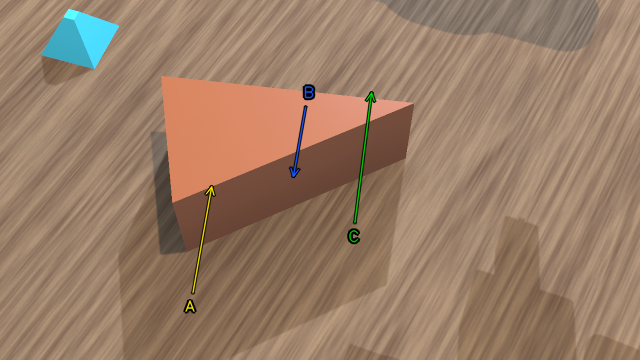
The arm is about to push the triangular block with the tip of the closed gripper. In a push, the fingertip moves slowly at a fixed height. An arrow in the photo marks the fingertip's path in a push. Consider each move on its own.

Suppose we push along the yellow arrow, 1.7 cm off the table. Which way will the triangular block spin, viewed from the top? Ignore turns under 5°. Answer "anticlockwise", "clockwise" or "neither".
clockwise

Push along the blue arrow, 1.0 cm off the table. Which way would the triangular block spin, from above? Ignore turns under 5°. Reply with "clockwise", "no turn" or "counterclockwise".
clockwise
